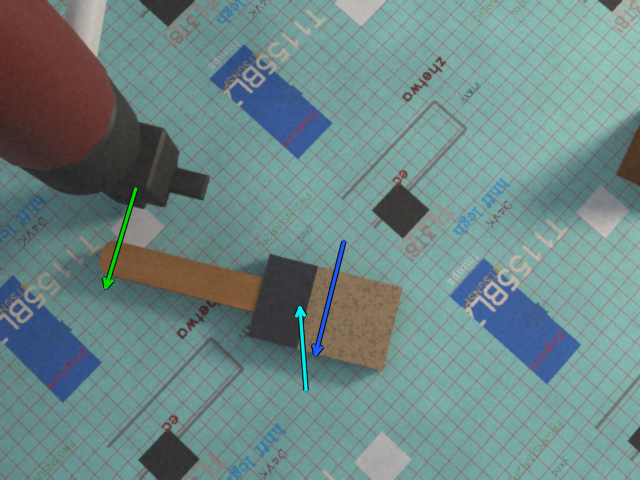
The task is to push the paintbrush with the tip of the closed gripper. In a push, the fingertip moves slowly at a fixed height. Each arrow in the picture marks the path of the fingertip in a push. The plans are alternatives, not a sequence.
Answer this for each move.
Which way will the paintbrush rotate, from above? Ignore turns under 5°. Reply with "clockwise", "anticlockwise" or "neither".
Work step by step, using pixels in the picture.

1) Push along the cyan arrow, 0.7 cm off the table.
Center of mass: (270, 298)
Path: (306, 390) to (299, 307)
Looking along the push, its line passes 1.5 cm right of the center of mass.
Pushing on the right turns it counterclockwise.
Answer: anticlockwise

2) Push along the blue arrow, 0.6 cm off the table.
Center of mass: (270, 298)
Path: (343, 242) to (315, 354)
Looking along the push, its line passes 3.0 cm left of the center of mass.
Pushing on the left turns it clockwise.
Answer: clockwise
